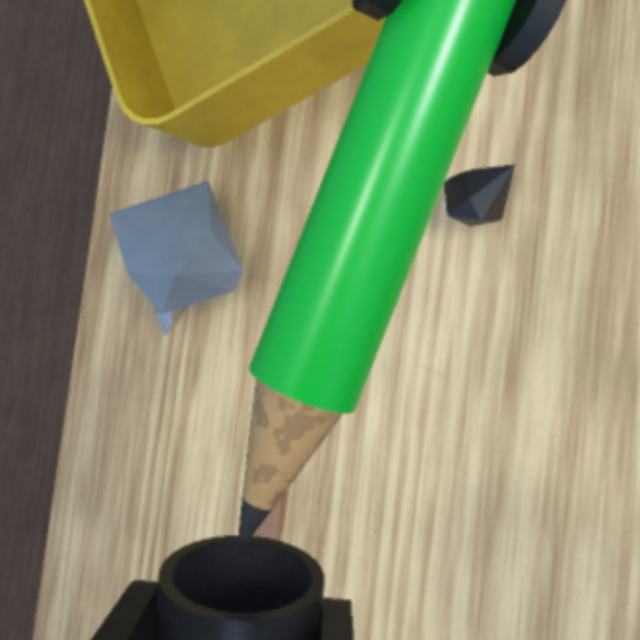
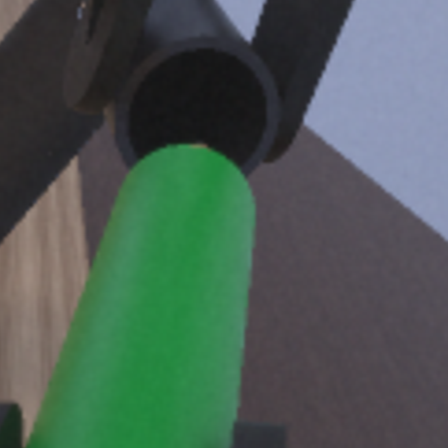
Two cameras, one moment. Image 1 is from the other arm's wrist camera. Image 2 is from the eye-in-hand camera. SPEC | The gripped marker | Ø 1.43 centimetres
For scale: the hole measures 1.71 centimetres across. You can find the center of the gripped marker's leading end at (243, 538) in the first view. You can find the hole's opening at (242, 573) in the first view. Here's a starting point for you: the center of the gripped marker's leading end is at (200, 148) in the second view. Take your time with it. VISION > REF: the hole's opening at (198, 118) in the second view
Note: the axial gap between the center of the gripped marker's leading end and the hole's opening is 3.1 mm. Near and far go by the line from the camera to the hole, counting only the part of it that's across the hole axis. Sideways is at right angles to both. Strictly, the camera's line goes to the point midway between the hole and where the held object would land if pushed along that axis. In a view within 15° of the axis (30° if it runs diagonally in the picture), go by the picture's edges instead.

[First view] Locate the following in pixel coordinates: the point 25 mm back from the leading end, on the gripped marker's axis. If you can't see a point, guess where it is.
(316, 352)
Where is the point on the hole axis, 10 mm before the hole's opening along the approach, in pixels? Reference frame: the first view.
(248, 492)
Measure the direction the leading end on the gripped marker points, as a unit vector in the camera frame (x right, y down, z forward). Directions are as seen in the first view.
[-0.36, 0.93, 0.00]
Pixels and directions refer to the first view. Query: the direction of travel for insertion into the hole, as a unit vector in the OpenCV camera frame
[-0.07, 1.00, 0.02]
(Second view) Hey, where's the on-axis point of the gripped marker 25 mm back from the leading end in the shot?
(181, 232)
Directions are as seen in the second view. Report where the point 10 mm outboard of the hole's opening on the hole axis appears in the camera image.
(217, 151)
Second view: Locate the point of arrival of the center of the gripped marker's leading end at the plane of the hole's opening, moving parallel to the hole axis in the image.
(194, 137)
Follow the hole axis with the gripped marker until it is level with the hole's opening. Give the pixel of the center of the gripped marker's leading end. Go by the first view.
(241, 563)
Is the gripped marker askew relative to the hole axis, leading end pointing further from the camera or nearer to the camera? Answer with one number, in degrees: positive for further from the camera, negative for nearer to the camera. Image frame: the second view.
12
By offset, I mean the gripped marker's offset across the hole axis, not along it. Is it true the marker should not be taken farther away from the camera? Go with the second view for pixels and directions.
Yes
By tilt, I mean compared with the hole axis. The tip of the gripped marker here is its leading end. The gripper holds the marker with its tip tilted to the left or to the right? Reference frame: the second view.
The tip is tilted to the right.
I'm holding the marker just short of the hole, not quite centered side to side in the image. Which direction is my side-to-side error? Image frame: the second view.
Leftward.
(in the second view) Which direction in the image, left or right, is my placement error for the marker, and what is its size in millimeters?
Left, 1.5 mm
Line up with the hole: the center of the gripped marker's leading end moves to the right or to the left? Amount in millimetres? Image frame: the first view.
right, 0.2 mm
